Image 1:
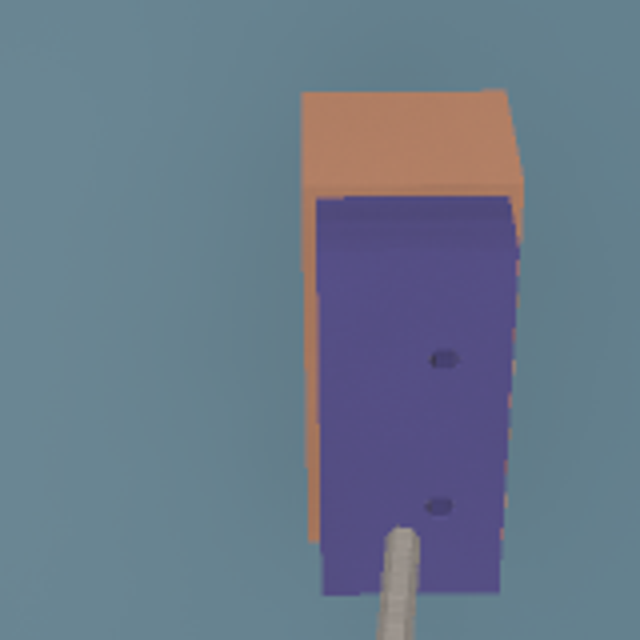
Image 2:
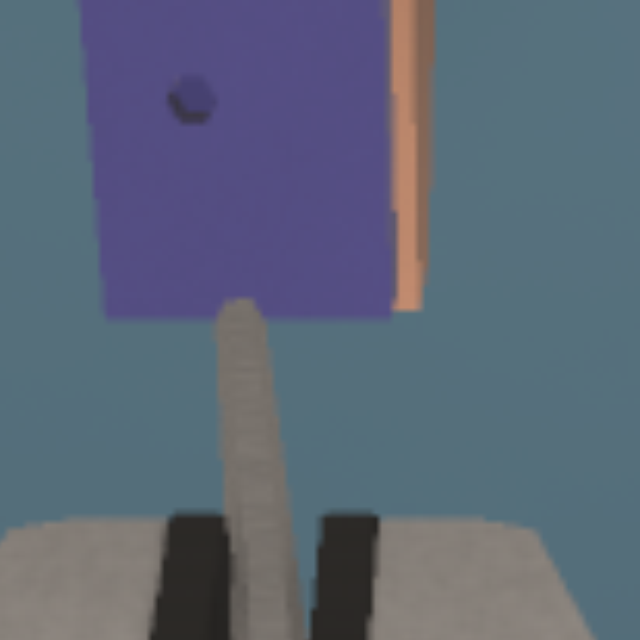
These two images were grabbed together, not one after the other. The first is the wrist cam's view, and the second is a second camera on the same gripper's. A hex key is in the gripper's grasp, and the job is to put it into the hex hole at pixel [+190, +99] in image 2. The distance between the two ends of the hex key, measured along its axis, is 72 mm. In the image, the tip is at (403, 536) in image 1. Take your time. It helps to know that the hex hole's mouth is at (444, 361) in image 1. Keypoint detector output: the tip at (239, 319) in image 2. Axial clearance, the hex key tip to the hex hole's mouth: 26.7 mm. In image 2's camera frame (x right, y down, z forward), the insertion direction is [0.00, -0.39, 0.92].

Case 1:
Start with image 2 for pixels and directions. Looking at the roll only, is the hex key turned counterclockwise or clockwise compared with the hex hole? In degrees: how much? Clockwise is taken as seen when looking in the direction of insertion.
Hard to tell from this view: somewhere between 18° clockwise and 15° counterclockwise. A closer look or another angle would help.

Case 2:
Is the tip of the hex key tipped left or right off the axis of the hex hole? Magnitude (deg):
left, 9°

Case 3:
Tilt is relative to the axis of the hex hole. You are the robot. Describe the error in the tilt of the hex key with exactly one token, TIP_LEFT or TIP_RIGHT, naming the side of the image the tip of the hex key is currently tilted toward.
TIP_LEFT

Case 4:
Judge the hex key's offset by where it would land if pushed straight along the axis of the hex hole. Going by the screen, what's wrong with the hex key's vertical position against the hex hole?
It's low

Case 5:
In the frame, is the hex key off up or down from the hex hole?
down

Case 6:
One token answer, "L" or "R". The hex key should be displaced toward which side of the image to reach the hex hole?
L

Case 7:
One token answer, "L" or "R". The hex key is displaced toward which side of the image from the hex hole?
R
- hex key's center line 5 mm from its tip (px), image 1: (399, 590)
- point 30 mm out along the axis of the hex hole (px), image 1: (475, 636)
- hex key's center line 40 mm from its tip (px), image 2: (261, 549)
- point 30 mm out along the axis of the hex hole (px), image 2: (116, 187)
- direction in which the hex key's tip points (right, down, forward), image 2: [-0.15, -0.39, 0.91]
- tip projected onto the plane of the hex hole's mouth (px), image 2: (285, 223)
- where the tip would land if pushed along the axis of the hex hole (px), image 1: (387, 301)
